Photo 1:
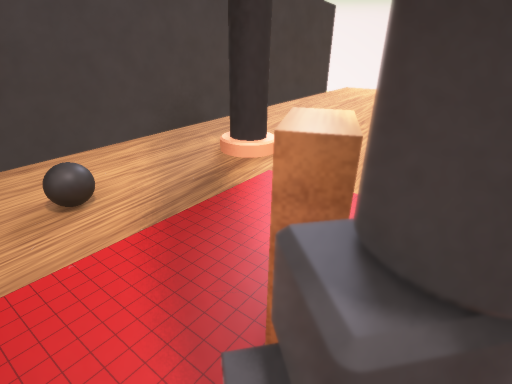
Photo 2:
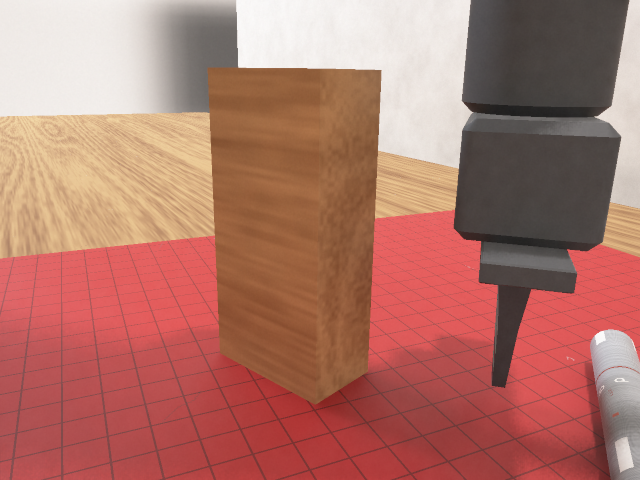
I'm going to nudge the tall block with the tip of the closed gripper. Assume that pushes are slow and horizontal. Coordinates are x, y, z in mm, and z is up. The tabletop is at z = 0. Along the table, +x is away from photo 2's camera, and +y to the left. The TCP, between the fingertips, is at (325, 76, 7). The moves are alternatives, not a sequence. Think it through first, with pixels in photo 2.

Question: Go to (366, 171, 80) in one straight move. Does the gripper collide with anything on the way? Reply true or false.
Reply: Path of the gripper's tip: (497, 381) to (244, 159)
Height above the table: 7 mm to 80 mm
After 36 mm, the body of the gripper hits the tall block at (381, 69).
Answer: true

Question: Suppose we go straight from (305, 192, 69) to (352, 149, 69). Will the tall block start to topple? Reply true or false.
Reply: Center of mass: (291, 227)
Path: (145, 225) to (298, 192)
The push is 69 mm up, and the edge of the base is 15 mm past the center of mass.
Tipping takes table friction over about 0.2, and most tables have more.
Answer: true
